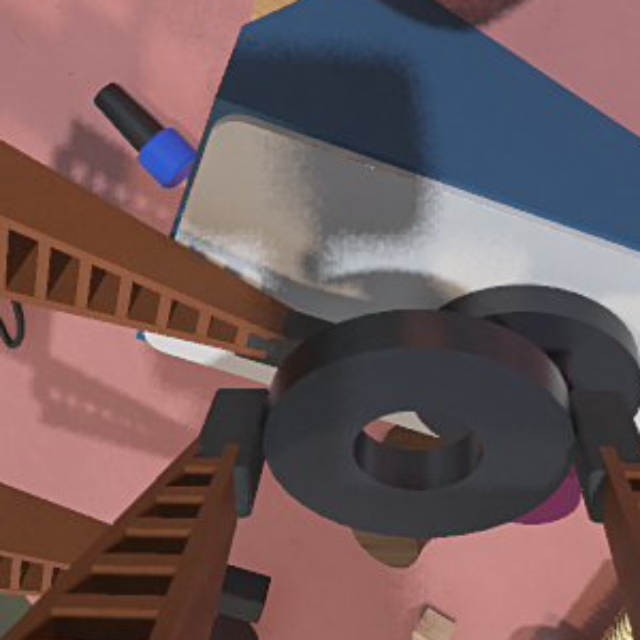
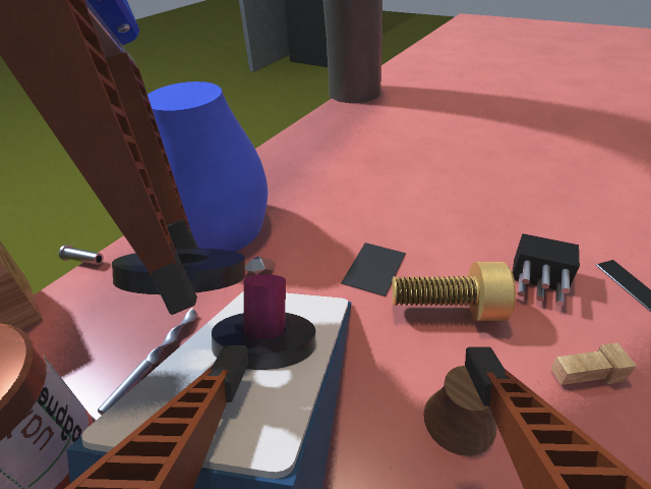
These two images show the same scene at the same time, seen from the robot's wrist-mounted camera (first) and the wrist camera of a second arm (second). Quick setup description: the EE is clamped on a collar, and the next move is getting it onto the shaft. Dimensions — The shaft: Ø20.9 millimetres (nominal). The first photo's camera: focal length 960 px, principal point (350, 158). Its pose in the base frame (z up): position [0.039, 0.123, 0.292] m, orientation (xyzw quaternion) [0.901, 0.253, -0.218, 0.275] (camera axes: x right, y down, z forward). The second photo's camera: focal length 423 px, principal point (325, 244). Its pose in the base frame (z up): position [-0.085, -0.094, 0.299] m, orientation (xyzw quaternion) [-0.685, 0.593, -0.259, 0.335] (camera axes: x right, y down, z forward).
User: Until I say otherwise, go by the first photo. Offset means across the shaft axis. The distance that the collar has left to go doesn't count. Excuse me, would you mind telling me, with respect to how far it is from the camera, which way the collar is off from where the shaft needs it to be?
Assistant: Too near the camera
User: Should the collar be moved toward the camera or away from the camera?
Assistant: away from the camera
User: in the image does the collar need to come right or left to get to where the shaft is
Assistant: right
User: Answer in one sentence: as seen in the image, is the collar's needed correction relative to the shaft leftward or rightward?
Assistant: Its needed correction is rightward.
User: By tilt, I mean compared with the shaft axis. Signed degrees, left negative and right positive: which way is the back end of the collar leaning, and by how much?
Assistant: +3°
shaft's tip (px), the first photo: (528, 495)
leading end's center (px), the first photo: (417, 412)
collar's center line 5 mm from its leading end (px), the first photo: (417, 435)
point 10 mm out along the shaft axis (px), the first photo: (530, 541)
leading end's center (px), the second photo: (182, 277)
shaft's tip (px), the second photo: (264, 280)
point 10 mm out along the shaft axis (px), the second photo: (265, 260)
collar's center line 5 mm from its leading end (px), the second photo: (181, 266)
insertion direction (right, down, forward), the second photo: [-0.04, 0.98, 0.21]
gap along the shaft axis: 8.9 mm
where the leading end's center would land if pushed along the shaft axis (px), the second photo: (182, 297)
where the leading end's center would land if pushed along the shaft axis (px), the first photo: (419, 372)
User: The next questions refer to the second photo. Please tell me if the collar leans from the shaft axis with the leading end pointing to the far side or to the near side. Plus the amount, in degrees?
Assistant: near side, 3°
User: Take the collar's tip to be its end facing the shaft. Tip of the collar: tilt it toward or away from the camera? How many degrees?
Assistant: Away, 3°
